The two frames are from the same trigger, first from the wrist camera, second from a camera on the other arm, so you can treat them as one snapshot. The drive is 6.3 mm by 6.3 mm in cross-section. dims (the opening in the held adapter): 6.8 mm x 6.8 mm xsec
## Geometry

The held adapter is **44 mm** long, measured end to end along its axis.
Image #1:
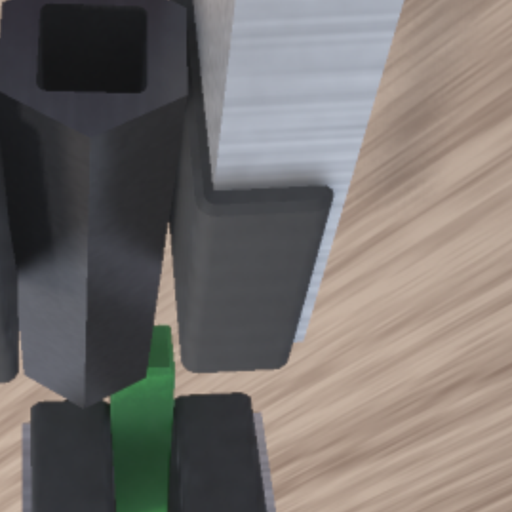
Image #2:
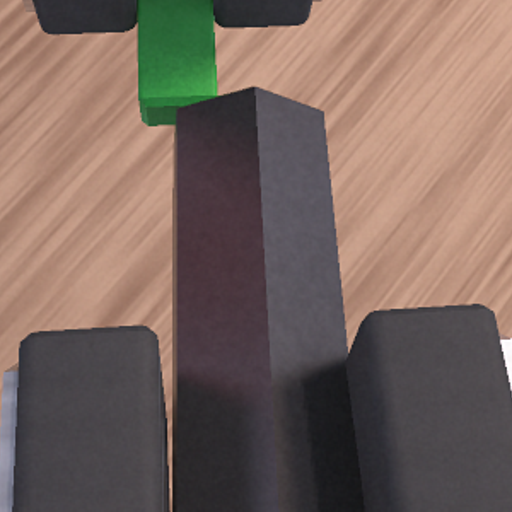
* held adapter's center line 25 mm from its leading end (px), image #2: [261, 453]
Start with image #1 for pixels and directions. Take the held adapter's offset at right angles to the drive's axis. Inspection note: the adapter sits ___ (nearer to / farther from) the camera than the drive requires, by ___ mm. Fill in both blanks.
Nearer to, 1.0 mm
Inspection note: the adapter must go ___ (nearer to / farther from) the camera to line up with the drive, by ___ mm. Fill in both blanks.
Farther from, 1.0 mm
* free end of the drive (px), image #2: [178, 115]
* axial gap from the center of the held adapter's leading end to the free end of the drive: 1.6 mm
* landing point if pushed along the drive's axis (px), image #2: [245, 109]
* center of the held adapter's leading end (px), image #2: [246, 128]
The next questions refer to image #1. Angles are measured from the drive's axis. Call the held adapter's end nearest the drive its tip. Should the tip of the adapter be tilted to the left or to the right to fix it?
The tip should be tilted to the right.
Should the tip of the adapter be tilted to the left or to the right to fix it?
The tip should be tilted to the right.
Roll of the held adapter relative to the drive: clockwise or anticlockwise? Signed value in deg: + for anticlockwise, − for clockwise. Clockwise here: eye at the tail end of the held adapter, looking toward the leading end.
-3.6
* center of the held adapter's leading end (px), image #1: [85, 345]
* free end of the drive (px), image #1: [141, 347]
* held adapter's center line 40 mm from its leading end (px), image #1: [91, 85]
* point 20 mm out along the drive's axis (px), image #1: [143, 198]
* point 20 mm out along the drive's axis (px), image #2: [188, 372]
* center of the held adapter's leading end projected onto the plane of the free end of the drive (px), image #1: [86, 356]
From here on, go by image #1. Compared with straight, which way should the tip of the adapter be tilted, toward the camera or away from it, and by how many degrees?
Toward the camera, 13.9°
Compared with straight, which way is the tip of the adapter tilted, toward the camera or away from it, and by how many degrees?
Away from the camera, 13.9°
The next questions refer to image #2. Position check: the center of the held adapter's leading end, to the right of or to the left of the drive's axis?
right
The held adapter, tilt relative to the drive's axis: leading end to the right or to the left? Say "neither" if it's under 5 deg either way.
neither
